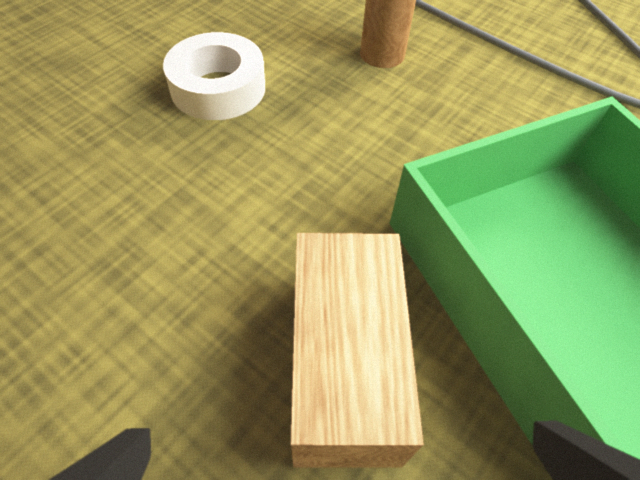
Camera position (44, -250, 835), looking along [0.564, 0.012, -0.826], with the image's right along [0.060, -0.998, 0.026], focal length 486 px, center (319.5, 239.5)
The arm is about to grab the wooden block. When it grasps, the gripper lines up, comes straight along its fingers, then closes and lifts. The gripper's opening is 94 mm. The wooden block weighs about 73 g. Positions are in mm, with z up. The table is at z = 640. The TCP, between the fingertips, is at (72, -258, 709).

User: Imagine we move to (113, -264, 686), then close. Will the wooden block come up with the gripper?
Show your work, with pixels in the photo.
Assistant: Open fingertips: (218, 325) and (499, 322)
Their height above the table: 46 mm
Way in: clear.
Between the pads: nothing. They close 6 mm short of it.
Answer: No
